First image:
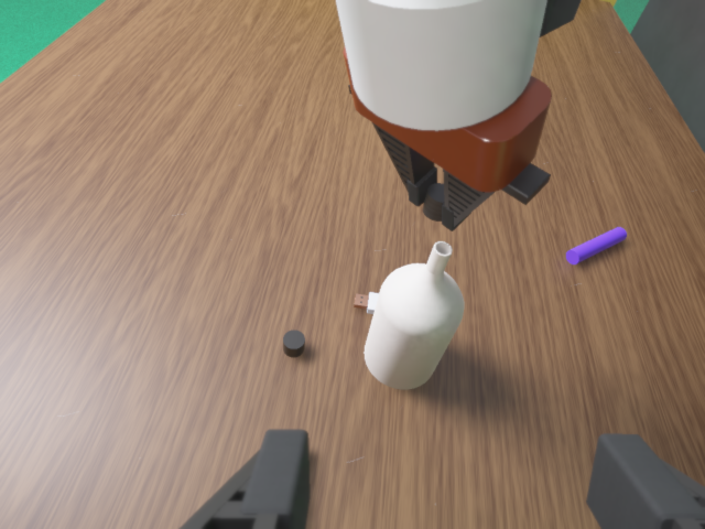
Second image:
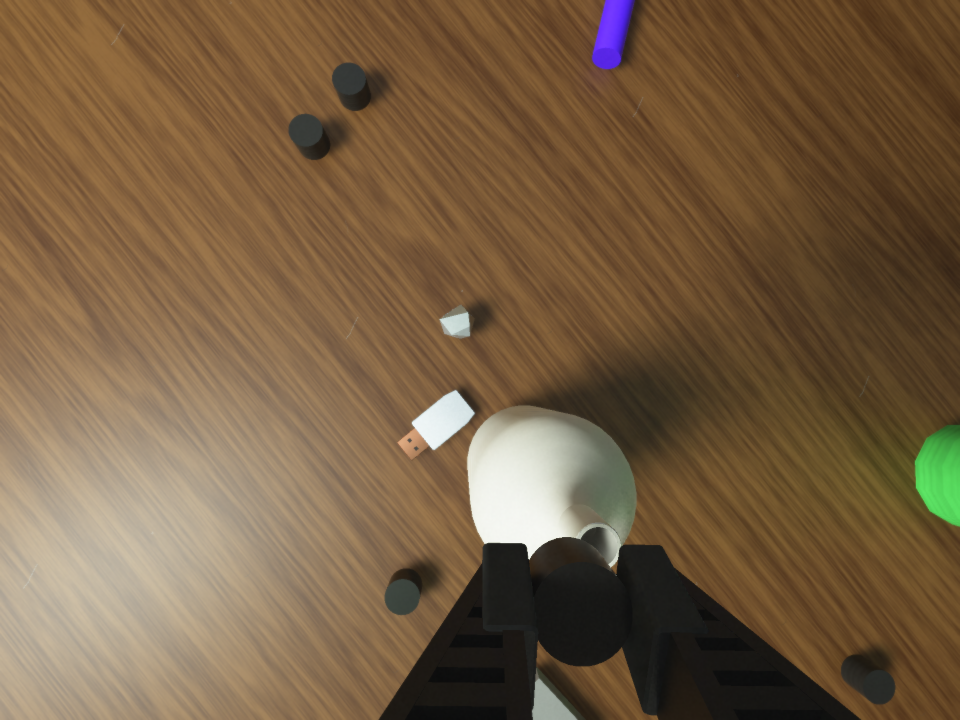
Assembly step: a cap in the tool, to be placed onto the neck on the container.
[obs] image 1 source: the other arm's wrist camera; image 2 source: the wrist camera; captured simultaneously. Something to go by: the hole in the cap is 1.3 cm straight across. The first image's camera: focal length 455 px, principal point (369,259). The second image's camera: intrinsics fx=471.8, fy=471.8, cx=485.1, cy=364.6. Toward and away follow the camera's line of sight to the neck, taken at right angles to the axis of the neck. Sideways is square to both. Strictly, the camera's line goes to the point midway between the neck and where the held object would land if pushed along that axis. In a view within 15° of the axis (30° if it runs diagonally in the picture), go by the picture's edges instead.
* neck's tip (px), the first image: (443,248)
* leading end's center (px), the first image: (436,211)
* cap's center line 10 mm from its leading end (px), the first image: (440,198)
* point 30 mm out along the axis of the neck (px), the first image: (457,212)
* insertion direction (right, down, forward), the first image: [-0.14, 0.64, 0.76]
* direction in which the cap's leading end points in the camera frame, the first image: [-0.12, 0.67, 0.73]
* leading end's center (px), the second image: (566,580)
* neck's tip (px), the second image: (598,547)
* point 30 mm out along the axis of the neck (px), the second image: (647,603)
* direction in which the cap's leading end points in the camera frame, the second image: [-0.01, 0.06, 1.00]
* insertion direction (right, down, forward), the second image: [-0.05, 0.05, 1.00]
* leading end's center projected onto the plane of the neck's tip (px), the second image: (547,546)
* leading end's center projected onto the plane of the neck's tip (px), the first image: (428,236)
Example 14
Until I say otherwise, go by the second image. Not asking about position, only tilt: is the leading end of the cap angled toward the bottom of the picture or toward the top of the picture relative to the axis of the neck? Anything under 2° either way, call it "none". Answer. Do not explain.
none
